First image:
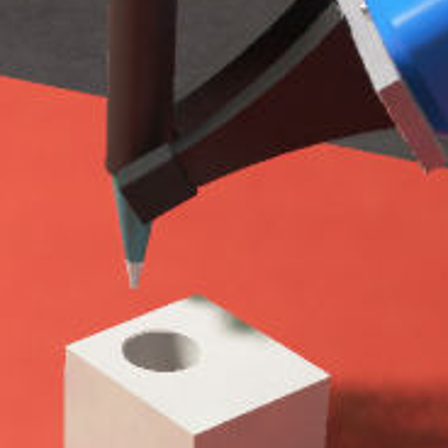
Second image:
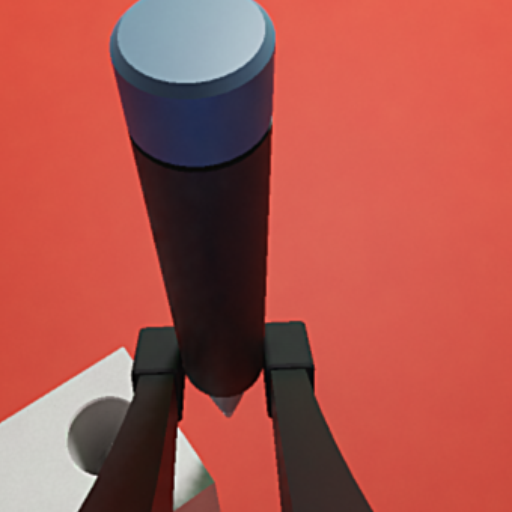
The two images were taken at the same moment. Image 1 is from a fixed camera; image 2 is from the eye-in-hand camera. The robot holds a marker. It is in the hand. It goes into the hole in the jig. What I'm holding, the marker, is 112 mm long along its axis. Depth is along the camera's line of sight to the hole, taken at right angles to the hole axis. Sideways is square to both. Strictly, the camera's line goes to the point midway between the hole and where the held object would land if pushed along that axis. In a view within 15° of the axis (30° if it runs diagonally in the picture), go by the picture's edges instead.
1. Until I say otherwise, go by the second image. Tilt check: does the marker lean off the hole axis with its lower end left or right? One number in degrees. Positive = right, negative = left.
0
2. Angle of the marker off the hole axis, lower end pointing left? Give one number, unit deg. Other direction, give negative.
0
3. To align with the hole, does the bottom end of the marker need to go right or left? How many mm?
Left, 29.5 mm
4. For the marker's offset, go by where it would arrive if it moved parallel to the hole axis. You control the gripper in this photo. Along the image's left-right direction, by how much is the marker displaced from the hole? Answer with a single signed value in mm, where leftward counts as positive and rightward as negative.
-29.5 mm
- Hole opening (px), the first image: (163, 349)
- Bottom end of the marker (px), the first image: (134, 287)
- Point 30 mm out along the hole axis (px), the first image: (167, 240)
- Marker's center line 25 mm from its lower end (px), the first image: (136, 199)
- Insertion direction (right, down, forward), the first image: [0.02, 0.83, 0.56]
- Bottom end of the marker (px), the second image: (228, 414)
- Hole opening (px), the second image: (105, 436)
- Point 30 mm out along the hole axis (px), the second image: (77, 391)
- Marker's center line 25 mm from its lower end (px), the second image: (224, 376)
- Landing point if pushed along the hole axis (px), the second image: (228, 415)
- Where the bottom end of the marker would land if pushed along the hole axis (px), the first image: (134, 288)
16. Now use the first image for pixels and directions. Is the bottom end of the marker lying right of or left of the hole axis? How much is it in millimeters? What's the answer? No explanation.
Left, 7.7 mm
